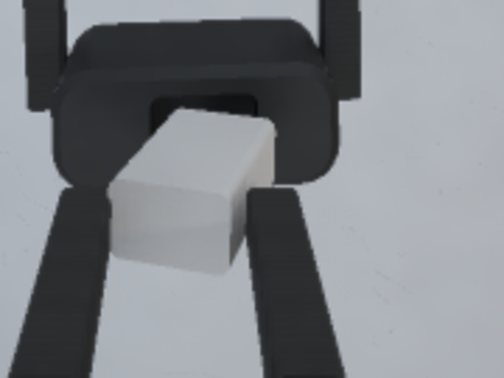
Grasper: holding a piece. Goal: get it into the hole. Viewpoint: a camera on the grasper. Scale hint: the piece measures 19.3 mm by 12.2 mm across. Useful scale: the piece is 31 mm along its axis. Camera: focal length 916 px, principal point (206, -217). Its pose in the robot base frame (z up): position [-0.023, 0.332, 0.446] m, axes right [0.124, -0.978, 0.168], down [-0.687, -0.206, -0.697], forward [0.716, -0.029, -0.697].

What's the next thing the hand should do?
Swing the piece's rear end 18° right and 3° farther from the camera, pivoting on its tip. Twist it 2° counterclockwise, as seen from its rear end. Move the piece 3 mm left and 1 mm closer to the camera. Then guide it straight in.
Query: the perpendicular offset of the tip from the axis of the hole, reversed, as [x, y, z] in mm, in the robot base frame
[0.2, 3.3, 0.2]
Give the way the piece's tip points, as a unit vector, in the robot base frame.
[0.73, -0.30, -0.62]
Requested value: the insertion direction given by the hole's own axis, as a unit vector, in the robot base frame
[0.73, 0.00, -0.68]
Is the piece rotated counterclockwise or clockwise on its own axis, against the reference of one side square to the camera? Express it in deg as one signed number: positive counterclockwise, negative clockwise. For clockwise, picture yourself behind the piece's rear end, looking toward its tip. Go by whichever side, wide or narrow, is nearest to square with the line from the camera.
32
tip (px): (222, 146)
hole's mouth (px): (204, 129)
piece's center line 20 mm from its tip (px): (189, 194)
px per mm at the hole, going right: 5.3
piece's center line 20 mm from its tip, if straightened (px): (228, 199)
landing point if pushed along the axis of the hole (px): (221, 134)
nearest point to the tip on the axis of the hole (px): (205, 141)
